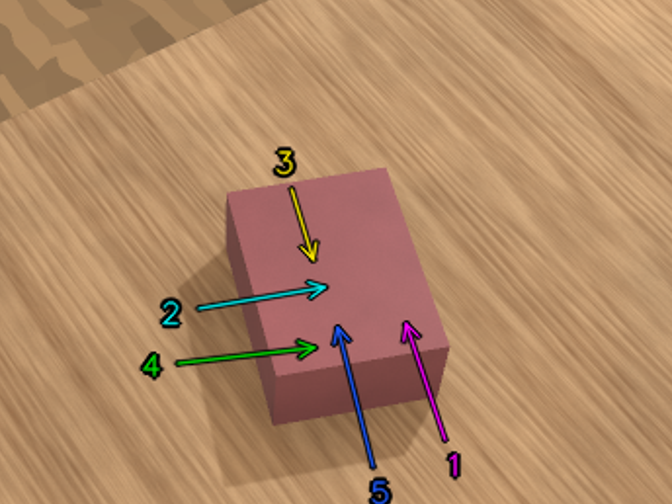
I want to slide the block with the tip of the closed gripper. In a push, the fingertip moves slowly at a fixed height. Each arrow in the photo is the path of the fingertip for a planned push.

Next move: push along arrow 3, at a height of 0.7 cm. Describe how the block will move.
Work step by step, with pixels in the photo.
The push goes from [291, 188] to [313, 259].
In the photo, it goes mostly down.
The center of mass is at [330, 293]. Projected to the push's height, it's at [328, 308].
The push's line passes through the center of mass.
Pushing down, through the center of mass, slides it with almost no turn.
Answer: It slides along with almost no turn.
